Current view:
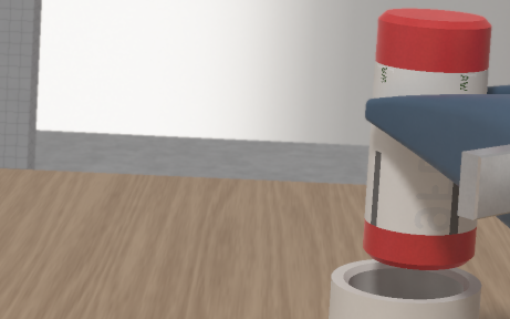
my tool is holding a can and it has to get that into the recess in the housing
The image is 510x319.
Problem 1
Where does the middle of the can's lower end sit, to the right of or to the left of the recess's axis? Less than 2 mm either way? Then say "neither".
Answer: right
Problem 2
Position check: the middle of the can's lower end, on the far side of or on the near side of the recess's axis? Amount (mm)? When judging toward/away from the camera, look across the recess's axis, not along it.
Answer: near side, 1 mm
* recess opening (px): [406, 279]
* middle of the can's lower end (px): [418, 256]
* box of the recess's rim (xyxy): [349, 263, 464, 297]
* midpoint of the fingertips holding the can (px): [420, 103]
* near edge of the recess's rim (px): [405, 297]
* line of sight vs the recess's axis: 73 degrees
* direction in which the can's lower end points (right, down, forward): [-0.07, 0.99, 0.10]
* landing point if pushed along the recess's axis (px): [416, 281]
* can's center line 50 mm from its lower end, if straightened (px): [430, 90]
